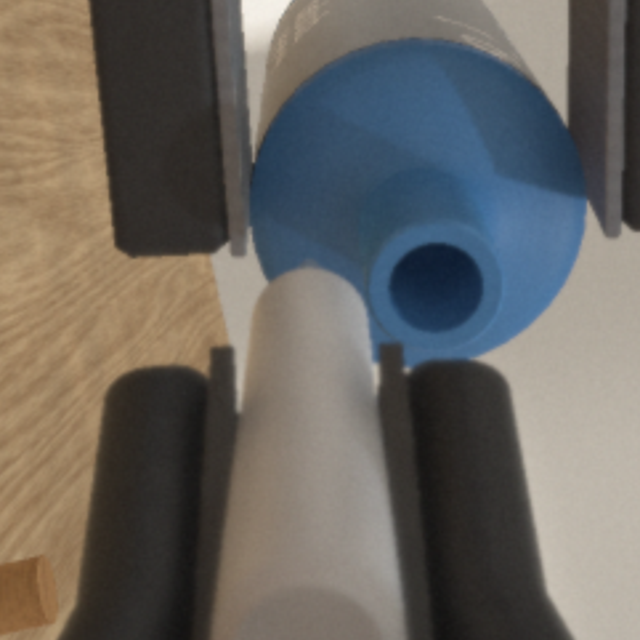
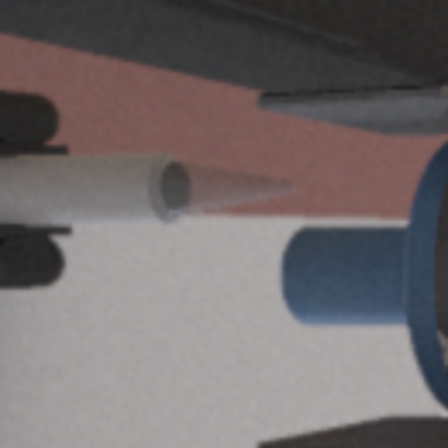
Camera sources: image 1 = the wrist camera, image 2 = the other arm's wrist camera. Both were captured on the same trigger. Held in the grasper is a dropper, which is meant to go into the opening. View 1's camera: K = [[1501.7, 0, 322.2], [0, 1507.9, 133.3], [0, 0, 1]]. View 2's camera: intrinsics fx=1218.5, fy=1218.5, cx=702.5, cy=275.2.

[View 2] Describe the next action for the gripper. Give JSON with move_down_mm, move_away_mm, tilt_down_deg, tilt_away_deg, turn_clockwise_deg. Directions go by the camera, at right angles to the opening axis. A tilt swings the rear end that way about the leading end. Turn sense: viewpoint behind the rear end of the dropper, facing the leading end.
{"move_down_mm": 11.2, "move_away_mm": 2.3, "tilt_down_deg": 0, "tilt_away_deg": 4, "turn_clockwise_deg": 0}
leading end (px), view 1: (309, 266)
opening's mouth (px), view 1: (436, 287)
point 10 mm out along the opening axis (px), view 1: (445, 330)
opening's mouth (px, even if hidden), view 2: (305, 275)
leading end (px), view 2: (292, 186)
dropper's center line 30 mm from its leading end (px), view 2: (72, 190)
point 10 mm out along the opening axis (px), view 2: (235, 275)
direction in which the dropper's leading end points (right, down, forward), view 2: [0.99, 0.00, -0.15]
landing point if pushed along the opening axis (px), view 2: (294, 186)
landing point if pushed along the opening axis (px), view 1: (309, 265)
